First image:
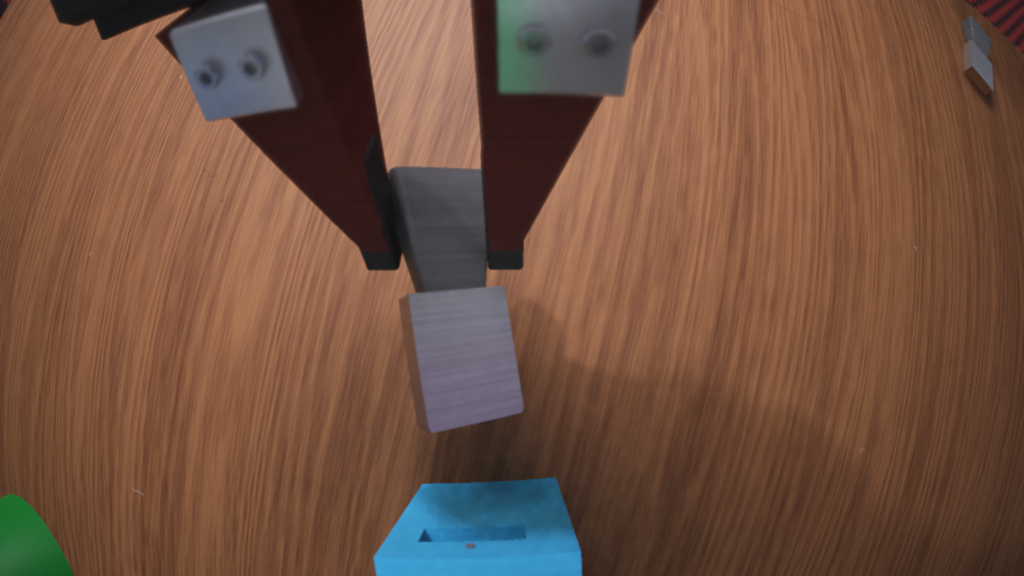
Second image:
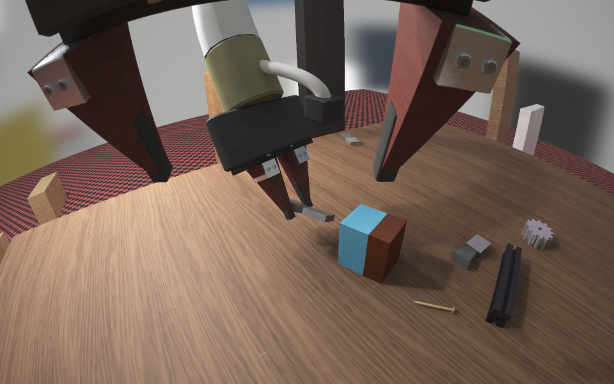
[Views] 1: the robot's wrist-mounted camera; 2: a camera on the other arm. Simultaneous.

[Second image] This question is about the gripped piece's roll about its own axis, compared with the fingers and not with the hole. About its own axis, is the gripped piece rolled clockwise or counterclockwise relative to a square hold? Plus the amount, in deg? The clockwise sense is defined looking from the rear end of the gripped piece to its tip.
30° counterclockwise
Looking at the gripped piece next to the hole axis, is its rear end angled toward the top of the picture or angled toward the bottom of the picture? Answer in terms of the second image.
down
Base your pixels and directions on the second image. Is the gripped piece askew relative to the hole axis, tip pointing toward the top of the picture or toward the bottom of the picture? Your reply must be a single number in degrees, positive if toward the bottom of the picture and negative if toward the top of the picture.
-3
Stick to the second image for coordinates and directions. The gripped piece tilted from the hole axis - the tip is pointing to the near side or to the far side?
far side
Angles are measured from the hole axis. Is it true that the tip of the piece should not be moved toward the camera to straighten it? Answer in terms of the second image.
No
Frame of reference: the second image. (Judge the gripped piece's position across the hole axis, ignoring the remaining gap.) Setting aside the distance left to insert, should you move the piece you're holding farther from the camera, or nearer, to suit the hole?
Nearer
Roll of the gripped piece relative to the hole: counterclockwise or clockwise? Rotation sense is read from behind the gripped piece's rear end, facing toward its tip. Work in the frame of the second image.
counterclockwise
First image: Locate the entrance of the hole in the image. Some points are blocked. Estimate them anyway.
(472, 534)
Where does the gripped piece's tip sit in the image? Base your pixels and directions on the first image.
(472, 421)
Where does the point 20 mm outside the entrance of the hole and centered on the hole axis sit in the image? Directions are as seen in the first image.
(465, 450)
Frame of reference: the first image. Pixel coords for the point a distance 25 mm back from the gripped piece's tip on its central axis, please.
(454, 312)
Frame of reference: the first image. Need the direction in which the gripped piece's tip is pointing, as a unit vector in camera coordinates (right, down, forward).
[0.16, 0.98, -0.12]
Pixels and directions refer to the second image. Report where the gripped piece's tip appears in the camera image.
(330, 218)
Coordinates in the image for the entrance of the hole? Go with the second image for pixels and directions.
(349, 223)
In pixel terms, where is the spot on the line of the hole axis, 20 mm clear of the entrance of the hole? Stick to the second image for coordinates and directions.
(333, 217)
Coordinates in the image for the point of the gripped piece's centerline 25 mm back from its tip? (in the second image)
(311, 211)
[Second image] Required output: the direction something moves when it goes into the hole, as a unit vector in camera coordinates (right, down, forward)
[0.78, 0.29, -0.56]
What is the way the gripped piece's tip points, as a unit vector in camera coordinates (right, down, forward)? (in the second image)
[0.83, 0.26, -0.49]
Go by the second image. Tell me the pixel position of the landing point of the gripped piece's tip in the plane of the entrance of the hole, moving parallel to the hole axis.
(350, 226)
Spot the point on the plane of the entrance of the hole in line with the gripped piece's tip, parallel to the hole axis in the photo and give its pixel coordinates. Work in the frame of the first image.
(480, 526)
